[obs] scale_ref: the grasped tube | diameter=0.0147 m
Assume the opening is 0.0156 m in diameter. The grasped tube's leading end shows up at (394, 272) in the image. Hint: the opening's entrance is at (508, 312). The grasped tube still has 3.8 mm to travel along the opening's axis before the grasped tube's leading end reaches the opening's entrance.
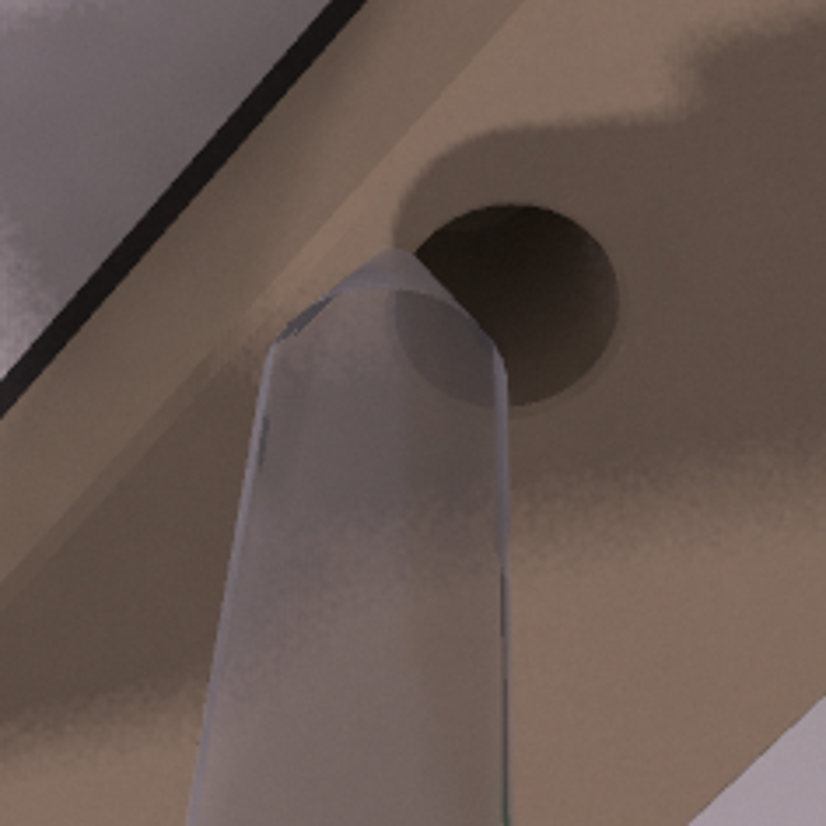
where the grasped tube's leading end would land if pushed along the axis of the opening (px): (390, 248)

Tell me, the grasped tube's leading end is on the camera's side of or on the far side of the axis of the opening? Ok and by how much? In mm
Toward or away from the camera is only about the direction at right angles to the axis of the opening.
6.5 mm to the camera's side

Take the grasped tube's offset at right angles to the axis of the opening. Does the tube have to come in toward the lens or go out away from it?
out

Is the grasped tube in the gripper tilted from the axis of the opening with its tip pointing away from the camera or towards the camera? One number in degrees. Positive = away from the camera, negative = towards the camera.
-6

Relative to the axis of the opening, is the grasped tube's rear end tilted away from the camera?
yes
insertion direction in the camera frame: [-0.11, -0.38, 0.92]
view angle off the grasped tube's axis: 33 degrees
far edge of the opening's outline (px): (527, 409)

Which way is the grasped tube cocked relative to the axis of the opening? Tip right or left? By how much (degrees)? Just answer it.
7 degrees right

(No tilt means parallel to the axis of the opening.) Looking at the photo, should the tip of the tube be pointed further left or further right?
It should be pointed further left.
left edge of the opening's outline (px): (397, 335)
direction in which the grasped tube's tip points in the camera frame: [0.00, -0.50, 0.87]
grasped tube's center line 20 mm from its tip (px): (379, 463)
